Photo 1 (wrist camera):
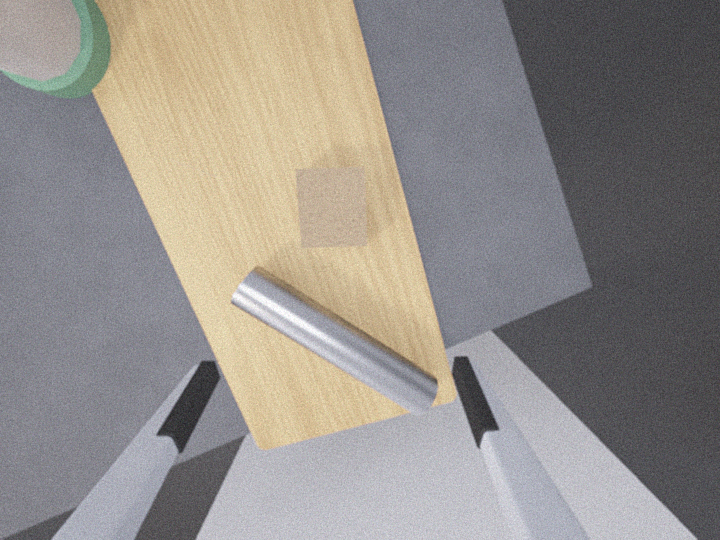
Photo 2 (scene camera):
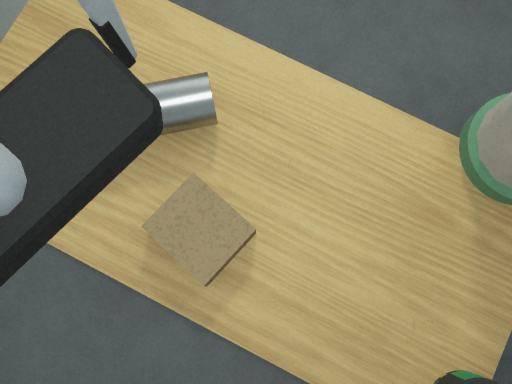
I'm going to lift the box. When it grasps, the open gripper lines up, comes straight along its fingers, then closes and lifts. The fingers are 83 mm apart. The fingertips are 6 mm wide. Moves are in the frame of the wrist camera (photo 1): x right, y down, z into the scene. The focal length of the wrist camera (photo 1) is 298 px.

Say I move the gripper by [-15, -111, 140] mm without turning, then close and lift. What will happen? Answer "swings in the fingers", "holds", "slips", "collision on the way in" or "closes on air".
holds

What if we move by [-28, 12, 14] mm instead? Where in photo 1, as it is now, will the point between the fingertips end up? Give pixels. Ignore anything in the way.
[267, 386]

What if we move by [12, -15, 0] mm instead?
[368, 324]
